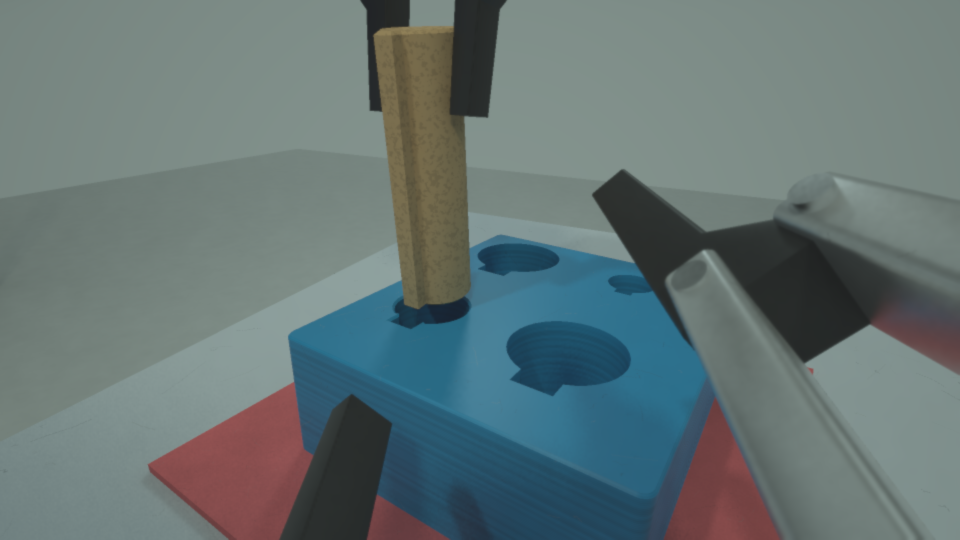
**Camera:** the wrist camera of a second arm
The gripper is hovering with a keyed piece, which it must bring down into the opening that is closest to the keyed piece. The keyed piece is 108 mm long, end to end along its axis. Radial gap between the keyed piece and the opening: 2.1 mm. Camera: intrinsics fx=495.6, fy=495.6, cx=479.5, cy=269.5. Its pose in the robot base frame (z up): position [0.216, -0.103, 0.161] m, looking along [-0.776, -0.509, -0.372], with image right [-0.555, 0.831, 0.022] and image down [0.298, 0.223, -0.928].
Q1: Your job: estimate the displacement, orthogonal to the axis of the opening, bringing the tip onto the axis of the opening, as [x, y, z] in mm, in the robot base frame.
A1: [5.2, 0.3, 0.0]
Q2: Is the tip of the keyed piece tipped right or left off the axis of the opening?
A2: right
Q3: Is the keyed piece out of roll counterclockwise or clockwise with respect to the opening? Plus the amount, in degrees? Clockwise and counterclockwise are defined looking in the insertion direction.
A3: counterclockwise, 2 deg
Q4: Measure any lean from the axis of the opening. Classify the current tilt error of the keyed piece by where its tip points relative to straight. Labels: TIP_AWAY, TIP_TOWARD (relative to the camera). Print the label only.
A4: TIP_AWAY
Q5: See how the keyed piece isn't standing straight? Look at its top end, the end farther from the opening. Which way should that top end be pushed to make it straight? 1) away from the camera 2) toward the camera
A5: 1
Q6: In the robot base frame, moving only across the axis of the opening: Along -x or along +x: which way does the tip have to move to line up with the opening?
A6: +x
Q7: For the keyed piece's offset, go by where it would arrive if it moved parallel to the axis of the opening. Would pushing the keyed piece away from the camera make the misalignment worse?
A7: Yes
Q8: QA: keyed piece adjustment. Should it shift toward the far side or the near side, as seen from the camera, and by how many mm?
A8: Near side, 4.2 mm
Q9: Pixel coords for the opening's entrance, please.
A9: [432, 305]
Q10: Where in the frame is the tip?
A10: [438, 288]
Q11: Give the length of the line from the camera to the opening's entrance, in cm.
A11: 22.8 cm
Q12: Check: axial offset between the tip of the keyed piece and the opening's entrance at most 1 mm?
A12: no
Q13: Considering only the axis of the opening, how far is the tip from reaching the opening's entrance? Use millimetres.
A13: 6.4 mm
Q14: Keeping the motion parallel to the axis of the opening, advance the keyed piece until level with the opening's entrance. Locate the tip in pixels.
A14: [438, 301]
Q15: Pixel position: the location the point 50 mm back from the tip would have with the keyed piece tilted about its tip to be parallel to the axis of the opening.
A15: [437, 180]
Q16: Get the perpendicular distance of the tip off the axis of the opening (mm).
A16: 5.2 mm
